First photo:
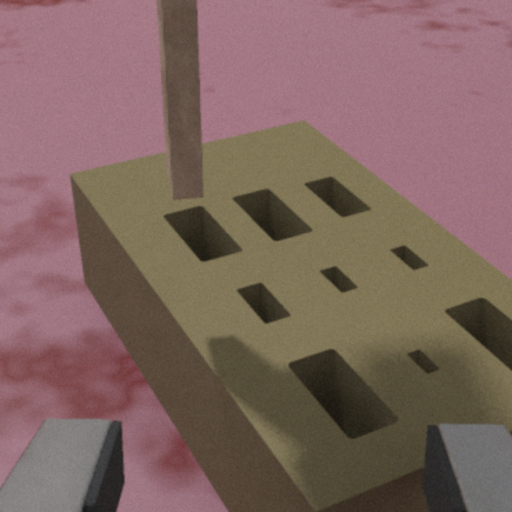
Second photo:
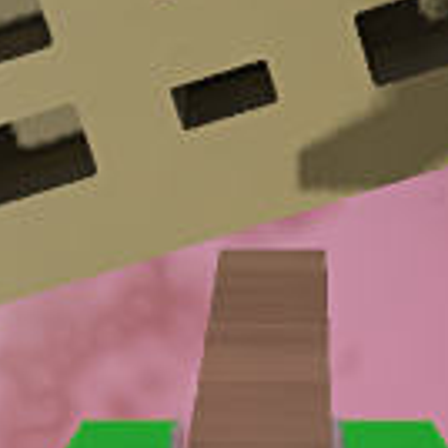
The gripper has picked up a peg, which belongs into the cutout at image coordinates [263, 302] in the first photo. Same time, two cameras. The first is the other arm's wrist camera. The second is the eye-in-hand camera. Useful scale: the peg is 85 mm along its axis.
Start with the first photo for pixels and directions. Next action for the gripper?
Twist the peg 18° anticlockwise, as seen from its back end. Shift the peg 12.7 mm to the right and 7.1 mm further from the camera. Then guide it straight in.
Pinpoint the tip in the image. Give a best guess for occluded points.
(184, 182)
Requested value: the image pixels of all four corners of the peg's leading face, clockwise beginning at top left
(166, 168), (195, 165), (204, 198), (172, 200)
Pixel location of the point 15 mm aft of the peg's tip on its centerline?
(180, 92)
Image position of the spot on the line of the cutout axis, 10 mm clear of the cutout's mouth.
(263, 256)
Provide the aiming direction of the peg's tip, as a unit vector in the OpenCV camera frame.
[0.00, 0.83, 0.55]
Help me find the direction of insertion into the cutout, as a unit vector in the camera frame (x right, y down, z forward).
[0.00, 0.82, 0.58]
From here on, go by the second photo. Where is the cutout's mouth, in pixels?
(224, 95)
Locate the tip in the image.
(272, 270)
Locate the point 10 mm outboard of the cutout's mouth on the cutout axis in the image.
(223, 110)
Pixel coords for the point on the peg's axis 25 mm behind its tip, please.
(268, 335)
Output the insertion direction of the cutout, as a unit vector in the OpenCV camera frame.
[0.00, -0.27, 0.96]
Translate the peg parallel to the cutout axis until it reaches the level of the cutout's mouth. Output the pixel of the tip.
(270, 207)
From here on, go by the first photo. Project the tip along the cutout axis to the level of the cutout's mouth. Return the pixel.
(192, 328)
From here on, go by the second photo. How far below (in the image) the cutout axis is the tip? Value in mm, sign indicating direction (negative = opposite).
13.5
